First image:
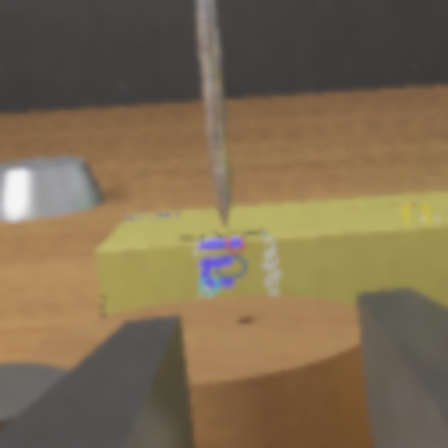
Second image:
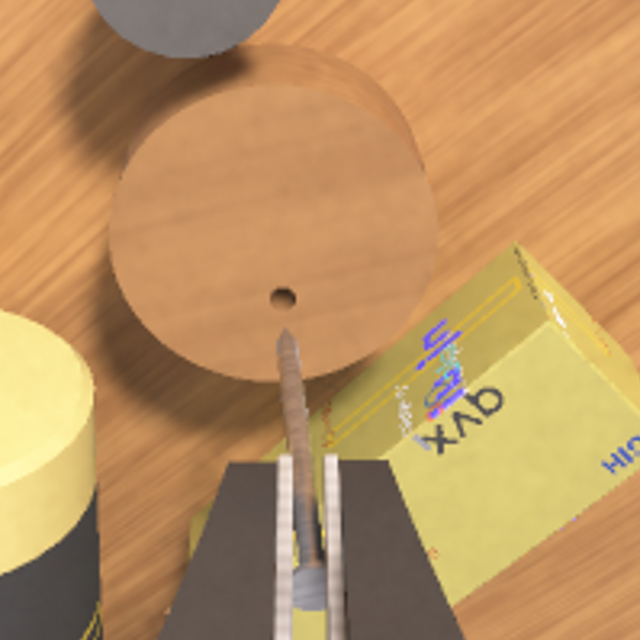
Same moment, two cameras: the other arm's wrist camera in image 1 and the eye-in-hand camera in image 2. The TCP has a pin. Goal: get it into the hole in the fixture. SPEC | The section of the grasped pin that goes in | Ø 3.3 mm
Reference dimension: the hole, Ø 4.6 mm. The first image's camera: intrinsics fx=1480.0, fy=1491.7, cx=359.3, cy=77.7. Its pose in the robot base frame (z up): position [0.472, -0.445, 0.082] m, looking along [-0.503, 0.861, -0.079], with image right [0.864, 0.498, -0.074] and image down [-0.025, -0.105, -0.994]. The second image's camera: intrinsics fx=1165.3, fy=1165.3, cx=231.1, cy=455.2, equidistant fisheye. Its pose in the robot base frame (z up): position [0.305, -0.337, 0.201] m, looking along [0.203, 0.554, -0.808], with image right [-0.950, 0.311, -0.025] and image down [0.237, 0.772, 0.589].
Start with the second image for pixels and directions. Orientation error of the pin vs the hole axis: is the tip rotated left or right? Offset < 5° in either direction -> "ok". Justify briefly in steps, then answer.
Tip at [285, 328]
50 mm back along its center line: [309, 539]
If it were straight, that would be at [290, 530]
The difference has a component of 19.3 px right
At about 8.09 px/mm, that's 19.3 / 8.09 = 2.4 mm
Its rear end leans asin(2.4 / 50) = 3° that way, so its tip points left
Final answer: ok
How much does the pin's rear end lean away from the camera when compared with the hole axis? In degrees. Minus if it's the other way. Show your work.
Tip at [285, 328]
50 mm back along its center line: [309, 539]
If it were straight, that would be at [290, 530]
The difference has a component of 9.4 px farther from the camera
At about 6.19 px/mm, that's 9.4 / 6.19 = 1.5 mm
Its rear end leans asin(1.5 / 50) = 2° that way, so its tip points closer to the camera
Final answer: 2
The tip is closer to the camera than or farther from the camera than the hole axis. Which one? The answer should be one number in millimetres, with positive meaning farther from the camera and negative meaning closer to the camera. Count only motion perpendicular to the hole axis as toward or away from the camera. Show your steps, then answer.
The second image: tip at [285, 328], hole at [282, 299]
The first image: tip at [225, 227], hole at [250, 320]
Let g be the gap along the axis, d the offset away from the second image's camera, and s the offset to the right in the second image
s ≈ 0.2 mm
In the second image it looks 4.6 mm out along the axis: 0.48 g + 0.88 d = 4.6
In the first image it looks 15.3 mm out along the axis: 0.97 g + 0.15 d + 0.18 s = 15.3
Solving: g = 16.3 mm, d = -3.7 mm
Final answer: -3.7
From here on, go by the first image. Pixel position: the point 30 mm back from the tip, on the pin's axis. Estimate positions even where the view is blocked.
[209, 45]
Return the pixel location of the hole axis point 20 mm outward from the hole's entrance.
[240, 201]
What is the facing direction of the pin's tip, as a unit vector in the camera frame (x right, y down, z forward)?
[0.09, 1.00, 0.02]
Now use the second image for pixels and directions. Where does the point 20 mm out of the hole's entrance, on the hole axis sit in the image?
[284, 359]
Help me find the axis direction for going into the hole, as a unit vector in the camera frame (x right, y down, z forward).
[0.03, -0.59, 0.81]
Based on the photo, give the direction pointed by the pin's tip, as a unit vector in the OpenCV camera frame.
[-0.02, -0.61, 0.79]
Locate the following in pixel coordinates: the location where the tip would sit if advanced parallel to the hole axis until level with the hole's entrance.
[283, 280]
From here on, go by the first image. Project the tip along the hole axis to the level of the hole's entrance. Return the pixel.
[233, 324]
